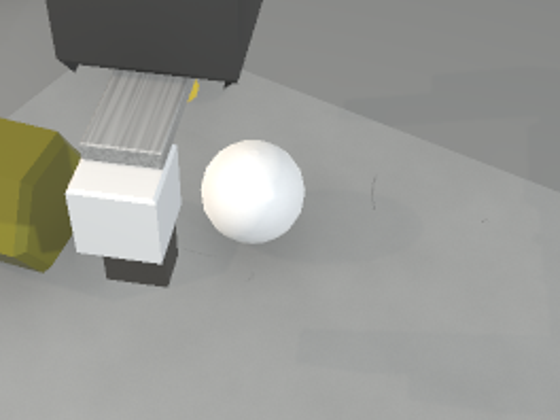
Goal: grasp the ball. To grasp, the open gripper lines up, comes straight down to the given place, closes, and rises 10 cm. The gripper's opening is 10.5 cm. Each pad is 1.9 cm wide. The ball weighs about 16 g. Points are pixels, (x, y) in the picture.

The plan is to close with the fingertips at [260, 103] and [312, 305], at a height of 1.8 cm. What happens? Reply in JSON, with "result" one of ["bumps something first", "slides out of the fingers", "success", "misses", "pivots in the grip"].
{"result": "success"}
